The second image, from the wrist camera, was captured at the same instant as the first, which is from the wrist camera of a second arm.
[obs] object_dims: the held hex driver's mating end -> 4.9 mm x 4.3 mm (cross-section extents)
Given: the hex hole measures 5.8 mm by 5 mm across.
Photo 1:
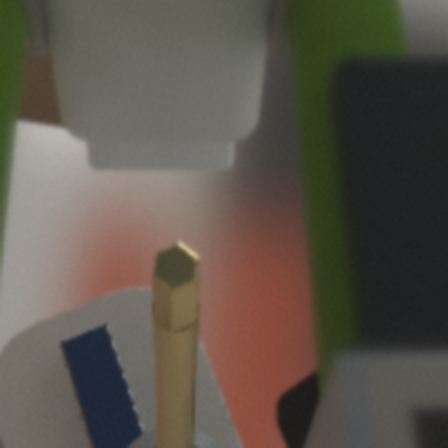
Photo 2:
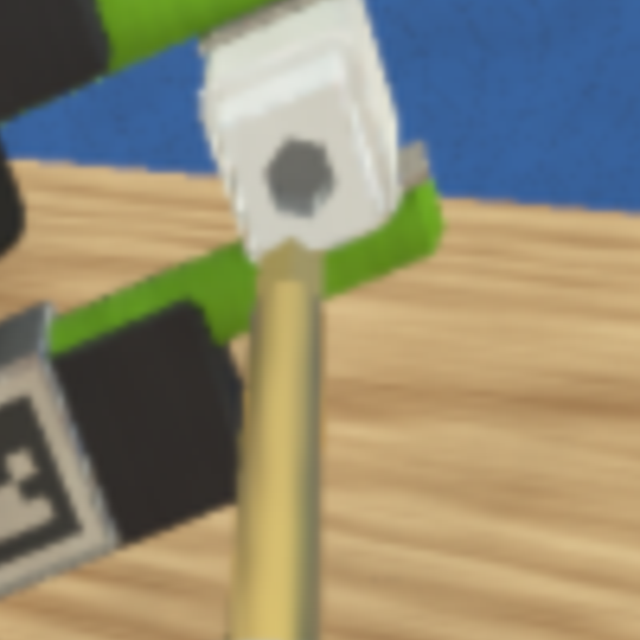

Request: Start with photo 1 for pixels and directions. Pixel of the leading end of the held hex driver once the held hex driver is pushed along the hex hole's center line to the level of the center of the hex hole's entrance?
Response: [176, 111]
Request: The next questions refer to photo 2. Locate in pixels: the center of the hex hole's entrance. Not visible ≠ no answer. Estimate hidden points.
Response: [300, 178]
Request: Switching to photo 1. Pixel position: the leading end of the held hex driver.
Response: [176, 266]
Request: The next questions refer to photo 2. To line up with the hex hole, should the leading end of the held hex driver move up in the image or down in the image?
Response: down
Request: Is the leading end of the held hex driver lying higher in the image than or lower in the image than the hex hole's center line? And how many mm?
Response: higher, 1.1 mm
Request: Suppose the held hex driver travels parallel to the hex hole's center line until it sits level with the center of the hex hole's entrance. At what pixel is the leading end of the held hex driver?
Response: [295, 161]
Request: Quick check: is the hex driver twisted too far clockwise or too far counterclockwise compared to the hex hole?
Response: clockwise
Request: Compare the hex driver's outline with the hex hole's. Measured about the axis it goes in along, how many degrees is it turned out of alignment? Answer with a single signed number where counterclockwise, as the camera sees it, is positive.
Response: -22 degrees
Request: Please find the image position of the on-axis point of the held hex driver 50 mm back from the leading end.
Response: [277, 559]
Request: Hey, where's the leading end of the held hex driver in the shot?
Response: [290, 276]
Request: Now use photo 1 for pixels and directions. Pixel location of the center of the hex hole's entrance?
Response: [161, 112]
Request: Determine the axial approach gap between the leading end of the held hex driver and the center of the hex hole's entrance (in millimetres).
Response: 28.7 mm
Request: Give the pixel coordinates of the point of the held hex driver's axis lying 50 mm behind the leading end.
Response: [175, 426]
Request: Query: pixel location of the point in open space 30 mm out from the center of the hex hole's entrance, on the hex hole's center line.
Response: [163, 272]
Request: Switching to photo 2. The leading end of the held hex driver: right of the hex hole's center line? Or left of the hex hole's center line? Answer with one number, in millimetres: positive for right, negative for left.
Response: -0.3
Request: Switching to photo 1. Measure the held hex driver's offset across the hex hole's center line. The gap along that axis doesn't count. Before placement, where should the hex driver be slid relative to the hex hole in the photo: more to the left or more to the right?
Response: It should be slid more to the left.
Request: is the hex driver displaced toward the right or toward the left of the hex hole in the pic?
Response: toward the right
